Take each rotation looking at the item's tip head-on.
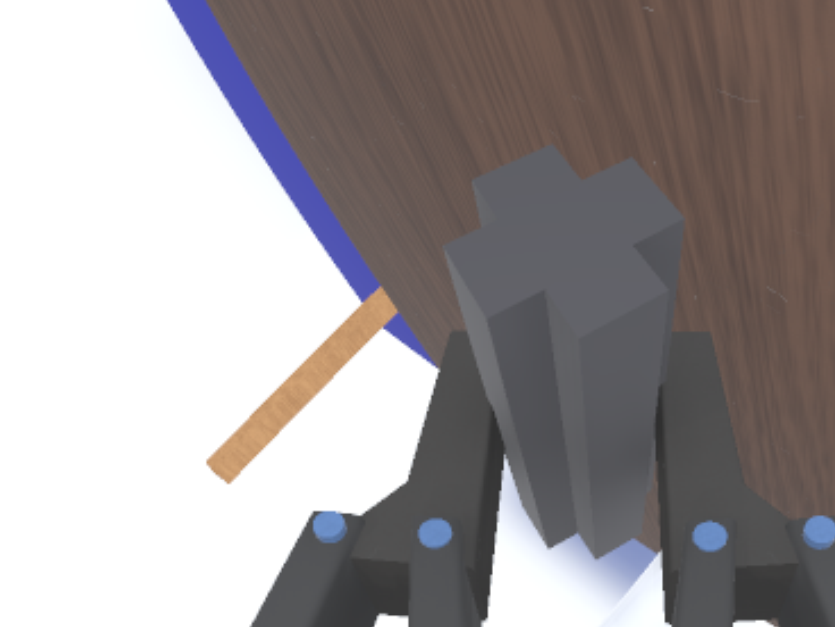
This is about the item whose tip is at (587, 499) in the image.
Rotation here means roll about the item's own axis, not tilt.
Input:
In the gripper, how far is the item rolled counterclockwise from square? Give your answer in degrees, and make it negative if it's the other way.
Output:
-32

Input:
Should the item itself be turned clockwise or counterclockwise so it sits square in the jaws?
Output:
Counterclockwise
